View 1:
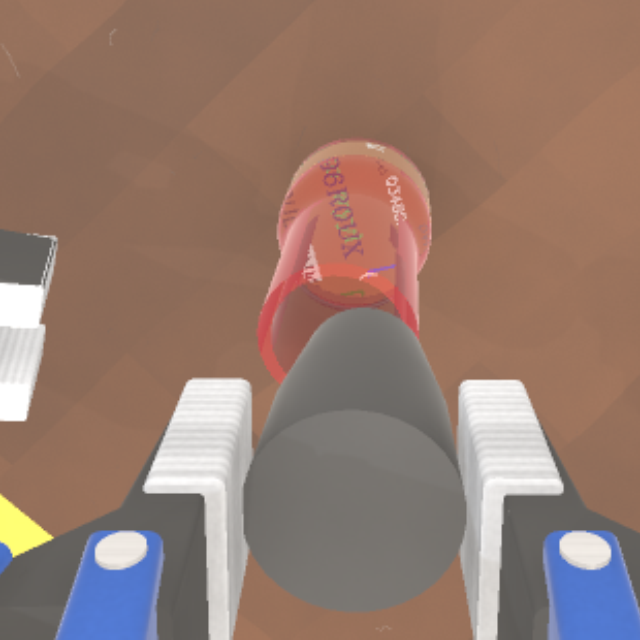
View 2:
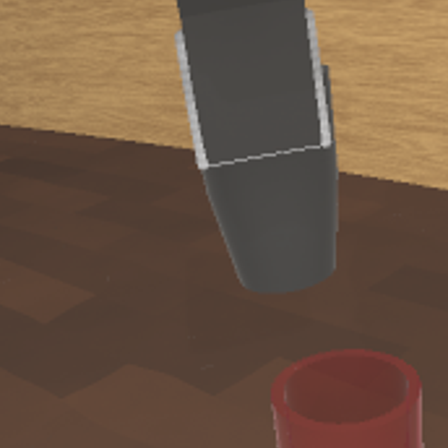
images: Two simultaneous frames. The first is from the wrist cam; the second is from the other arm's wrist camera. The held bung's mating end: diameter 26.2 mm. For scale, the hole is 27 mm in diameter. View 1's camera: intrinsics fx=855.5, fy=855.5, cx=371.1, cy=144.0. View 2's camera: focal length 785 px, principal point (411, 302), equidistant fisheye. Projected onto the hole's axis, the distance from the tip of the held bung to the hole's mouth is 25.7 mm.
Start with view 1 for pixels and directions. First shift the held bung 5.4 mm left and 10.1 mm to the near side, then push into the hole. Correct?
Not yet. That move goes the wrong way. Swing the held bung's back end 4° to the far side, pivoting on its tip. Shift the held bung 5.4 mm left and 10.1 mm to the far side. Then guide it straight in.

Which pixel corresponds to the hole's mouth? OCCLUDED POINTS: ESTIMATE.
(337, 337)

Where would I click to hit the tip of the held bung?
(364, 363)

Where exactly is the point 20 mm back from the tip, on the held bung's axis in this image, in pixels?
(359, 426)

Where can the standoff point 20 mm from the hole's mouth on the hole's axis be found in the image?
(329, 393)

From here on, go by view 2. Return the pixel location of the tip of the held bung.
(287, 271)

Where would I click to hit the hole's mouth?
(345, 387)

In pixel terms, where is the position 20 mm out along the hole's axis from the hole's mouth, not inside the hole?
(339, 304)

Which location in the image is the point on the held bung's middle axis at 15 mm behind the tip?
(276, 202)

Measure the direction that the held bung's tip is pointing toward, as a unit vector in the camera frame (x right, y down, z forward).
[0.09, 0.89, 0.45]

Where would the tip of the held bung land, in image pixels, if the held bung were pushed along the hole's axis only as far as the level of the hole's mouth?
(298, 377)

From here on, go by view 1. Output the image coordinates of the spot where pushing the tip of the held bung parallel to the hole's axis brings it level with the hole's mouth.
(370, 295)

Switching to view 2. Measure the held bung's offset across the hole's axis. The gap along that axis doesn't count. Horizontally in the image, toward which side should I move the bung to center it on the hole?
The right.

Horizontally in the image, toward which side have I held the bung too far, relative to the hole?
The left.
